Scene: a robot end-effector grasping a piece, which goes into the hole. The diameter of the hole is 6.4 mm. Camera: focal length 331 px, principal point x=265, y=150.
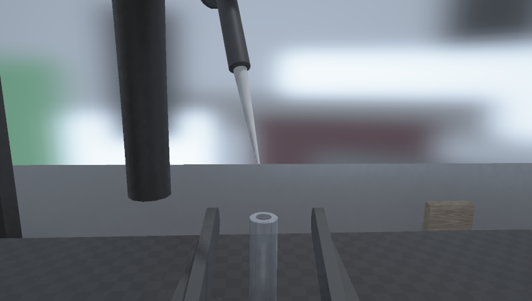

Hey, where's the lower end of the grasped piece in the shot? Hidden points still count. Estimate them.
x=258, y=164
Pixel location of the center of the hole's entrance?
x=263, y=216
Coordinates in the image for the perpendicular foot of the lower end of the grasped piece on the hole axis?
x=264, y=163
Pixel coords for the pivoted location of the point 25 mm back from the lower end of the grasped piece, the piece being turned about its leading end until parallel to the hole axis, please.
x=258, y=98
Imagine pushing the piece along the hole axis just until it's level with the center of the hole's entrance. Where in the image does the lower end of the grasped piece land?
x=258, y=218
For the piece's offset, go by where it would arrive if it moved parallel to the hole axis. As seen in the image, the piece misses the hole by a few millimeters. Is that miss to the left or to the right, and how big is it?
To the left, 2.2 mm
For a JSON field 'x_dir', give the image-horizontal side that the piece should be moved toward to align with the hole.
right
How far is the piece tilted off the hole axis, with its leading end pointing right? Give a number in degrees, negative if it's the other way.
11
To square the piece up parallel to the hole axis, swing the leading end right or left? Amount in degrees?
11° left
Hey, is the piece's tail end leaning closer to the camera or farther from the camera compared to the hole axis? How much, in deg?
29° farther
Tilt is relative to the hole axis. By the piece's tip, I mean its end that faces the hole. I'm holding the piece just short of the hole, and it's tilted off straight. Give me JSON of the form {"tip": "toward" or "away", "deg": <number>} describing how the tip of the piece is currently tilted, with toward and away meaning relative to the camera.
{"tip": "toward", "deg": 29}
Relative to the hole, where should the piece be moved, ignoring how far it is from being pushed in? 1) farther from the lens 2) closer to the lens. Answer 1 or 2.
1
